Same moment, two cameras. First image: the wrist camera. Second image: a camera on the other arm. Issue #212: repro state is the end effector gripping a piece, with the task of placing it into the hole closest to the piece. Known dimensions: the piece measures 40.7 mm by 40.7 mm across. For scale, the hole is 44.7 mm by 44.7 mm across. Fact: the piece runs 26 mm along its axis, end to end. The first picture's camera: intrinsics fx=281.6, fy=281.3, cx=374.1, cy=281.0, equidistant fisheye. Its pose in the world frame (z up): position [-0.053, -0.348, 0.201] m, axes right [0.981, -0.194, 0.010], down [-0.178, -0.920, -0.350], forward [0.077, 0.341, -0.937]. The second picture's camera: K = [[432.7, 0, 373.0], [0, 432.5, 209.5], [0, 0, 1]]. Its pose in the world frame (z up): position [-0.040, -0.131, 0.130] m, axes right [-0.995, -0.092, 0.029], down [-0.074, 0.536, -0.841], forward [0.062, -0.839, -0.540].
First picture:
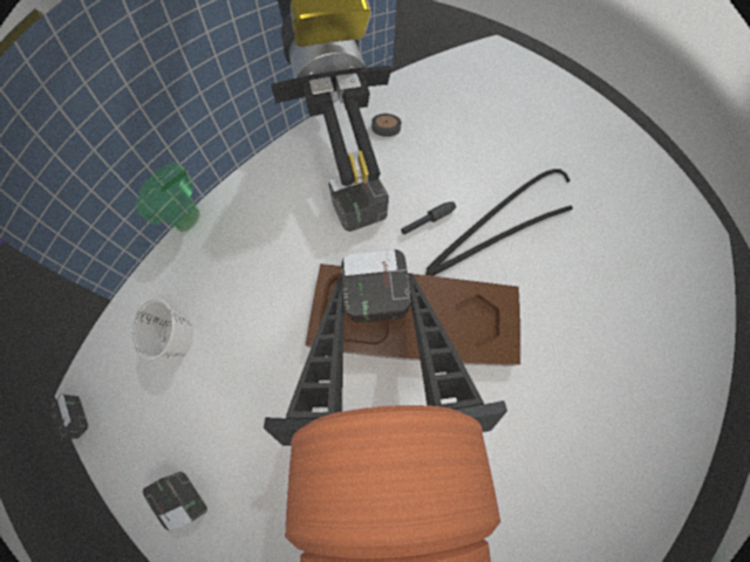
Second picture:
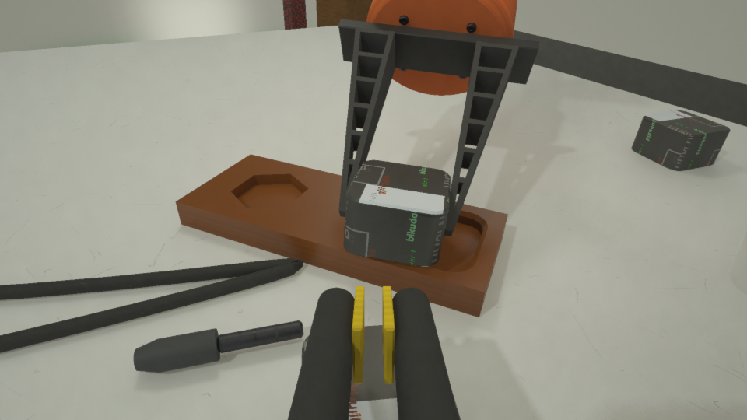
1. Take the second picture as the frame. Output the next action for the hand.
Tilt the piece's rear end 2.4 degrees left and 2.6 degrees to the near side, pivoting on its lower end. Twist it 12.3 degrees clockwise, as seen from its rear end. Move the piece 15.3 mm right and 8.1 mm to the far side. Then push it straight in.

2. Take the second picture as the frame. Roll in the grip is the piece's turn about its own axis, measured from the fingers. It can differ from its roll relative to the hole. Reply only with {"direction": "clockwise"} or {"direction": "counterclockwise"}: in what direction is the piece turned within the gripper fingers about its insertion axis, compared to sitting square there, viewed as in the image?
{"direction": "counterclockwise"}

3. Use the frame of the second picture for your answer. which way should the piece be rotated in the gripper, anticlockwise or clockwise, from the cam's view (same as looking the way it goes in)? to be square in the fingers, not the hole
clockwise
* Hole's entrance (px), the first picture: [356, 307]
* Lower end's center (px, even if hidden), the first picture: [376, 292]
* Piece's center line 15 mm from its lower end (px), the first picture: [375, 286]
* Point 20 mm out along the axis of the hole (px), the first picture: [354, 299]
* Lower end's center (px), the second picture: [395, 235]
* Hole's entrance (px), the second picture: [429, 231]
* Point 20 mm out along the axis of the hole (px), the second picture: [434, 194]
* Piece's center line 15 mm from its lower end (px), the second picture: [398, 206]
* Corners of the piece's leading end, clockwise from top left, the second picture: [361, 207], [440, 220], [435, 269], [342, 252]
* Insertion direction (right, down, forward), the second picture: [-0.03, 0.84, 0.54]
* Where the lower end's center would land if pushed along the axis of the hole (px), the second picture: [395, 238]
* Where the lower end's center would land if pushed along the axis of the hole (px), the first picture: [376, 293]

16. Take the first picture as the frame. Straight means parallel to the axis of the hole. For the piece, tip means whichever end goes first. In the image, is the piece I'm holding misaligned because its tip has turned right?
Yes
